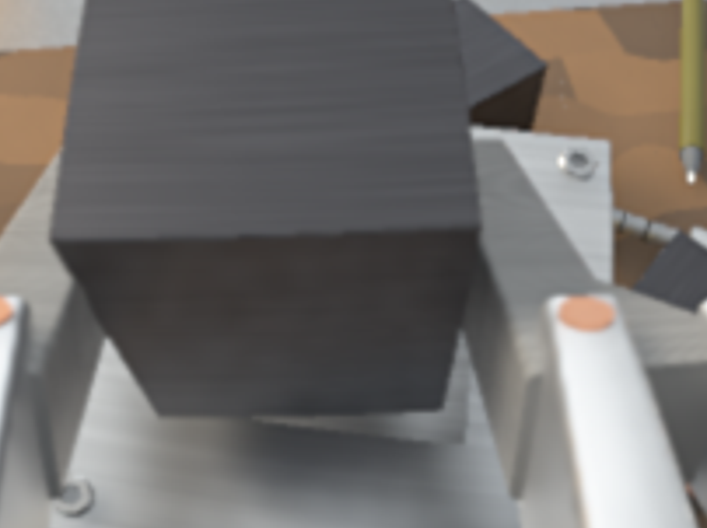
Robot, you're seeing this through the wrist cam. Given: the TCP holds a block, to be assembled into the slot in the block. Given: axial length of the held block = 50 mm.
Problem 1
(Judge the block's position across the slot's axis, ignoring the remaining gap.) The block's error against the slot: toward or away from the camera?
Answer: Toward
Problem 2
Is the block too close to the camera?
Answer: Yes.
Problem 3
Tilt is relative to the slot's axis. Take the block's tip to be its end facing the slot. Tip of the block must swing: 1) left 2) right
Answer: 1
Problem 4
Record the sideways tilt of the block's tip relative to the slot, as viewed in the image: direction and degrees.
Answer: Right, 2°
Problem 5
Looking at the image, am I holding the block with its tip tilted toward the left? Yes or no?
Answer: No
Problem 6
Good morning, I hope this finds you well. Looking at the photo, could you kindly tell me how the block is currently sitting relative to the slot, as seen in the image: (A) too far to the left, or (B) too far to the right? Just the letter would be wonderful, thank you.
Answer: A
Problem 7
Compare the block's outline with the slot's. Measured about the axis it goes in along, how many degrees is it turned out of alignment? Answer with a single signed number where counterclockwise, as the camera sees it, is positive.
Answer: +9 degrees
